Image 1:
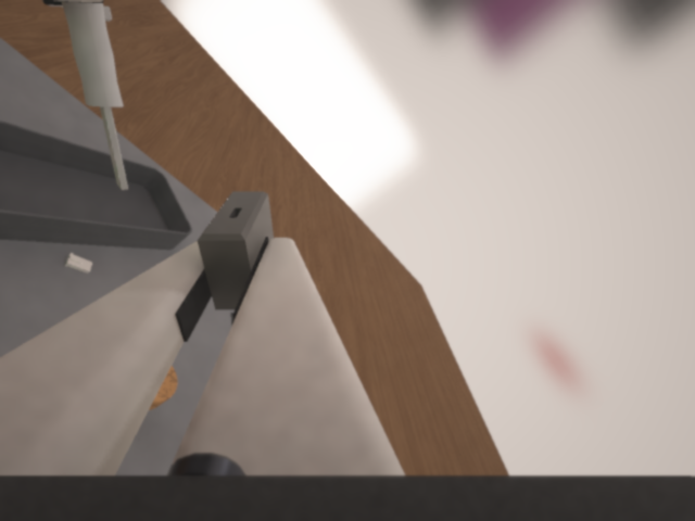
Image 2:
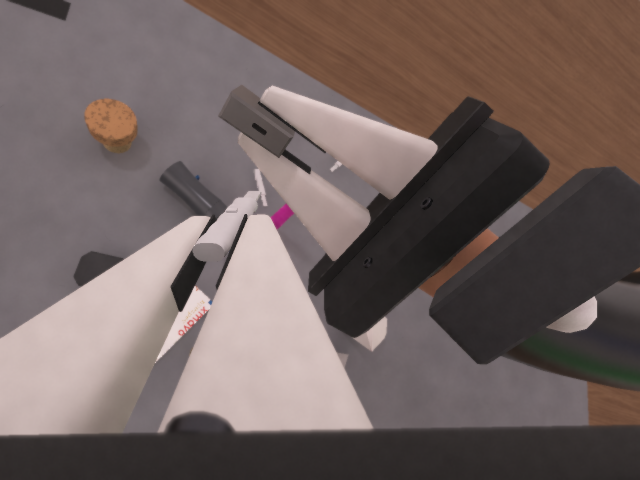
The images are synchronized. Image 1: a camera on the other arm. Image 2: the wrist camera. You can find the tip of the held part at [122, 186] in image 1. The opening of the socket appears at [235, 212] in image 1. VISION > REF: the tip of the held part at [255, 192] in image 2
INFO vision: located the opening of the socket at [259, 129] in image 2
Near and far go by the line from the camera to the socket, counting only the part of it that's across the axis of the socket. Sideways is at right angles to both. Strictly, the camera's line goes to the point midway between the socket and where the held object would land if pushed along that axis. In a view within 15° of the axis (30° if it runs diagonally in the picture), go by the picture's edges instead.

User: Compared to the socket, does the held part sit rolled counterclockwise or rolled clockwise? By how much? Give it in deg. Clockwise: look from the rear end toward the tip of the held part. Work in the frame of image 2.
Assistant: Counterclockwise, 37.6°
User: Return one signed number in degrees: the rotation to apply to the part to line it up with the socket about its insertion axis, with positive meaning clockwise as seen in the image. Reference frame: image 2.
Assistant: 37.6
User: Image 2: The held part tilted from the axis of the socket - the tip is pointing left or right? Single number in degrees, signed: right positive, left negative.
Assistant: 6.1
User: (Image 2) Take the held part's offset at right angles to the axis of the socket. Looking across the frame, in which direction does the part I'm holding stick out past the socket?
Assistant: To the right.
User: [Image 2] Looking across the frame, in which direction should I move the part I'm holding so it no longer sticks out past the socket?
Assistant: To the left.
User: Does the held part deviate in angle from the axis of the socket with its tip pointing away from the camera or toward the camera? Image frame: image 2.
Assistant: Away
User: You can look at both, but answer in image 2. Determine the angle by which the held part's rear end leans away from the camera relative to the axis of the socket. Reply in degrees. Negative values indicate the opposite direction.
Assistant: -4.5
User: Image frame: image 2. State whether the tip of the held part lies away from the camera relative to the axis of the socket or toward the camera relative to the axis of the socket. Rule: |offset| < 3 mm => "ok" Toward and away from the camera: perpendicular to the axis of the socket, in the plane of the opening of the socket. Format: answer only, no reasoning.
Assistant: Away
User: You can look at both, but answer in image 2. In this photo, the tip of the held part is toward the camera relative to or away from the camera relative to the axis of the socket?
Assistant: Away
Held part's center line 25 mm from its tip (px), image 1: [89, 35]
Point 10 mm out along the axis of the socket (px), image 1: [227, 171]
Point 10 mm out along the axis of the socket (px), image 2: [254, 136]
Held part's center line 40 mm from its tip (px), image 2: [220, 236]
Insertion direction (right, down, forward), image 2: [0.00, -0.54, 0.84]
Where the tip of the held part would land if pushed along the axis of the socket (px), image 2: [259, 181]
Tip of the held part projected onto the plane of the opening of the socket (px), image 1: [139, 233]
